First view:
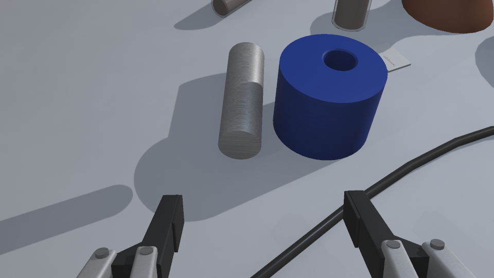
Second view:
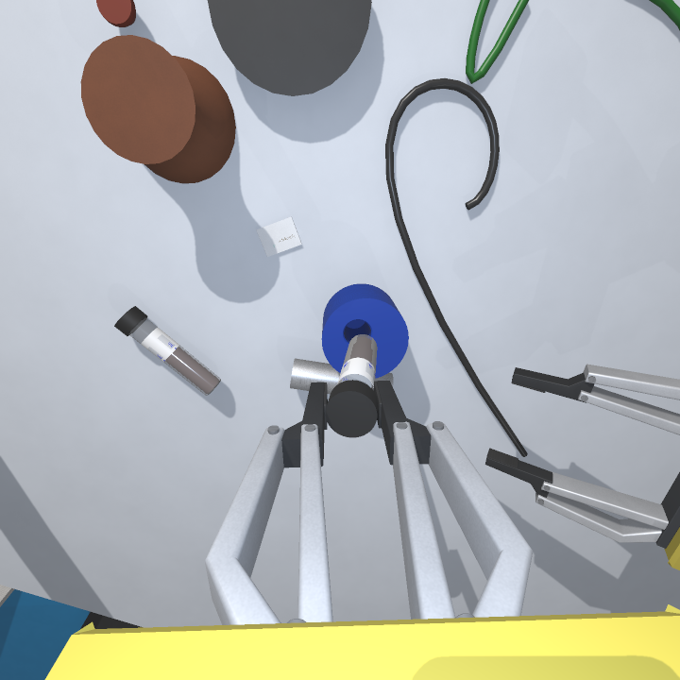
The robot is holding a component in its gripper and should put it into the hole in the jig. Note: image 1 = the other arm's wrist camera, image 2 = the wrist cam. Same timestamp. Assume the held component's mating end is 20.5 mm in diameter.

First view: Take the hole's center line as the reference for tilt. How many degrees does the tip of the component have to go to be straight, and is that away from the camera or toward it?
8°, away from the camera

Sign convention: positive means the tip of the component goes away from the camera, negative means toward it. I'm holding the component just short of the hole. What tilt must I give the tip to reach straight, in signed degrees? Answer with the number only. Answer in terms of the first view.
8

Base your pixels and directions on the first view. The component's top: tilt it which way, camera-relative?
Toward the camera.

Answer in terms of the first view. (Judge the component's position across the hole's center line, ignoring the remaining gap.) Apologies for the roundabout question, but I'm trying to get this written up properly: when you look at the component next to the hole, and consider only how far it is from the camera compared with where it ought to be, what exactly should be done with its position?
Move it farther from the camera

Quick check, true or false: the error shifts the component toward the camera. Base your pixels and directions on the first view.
True
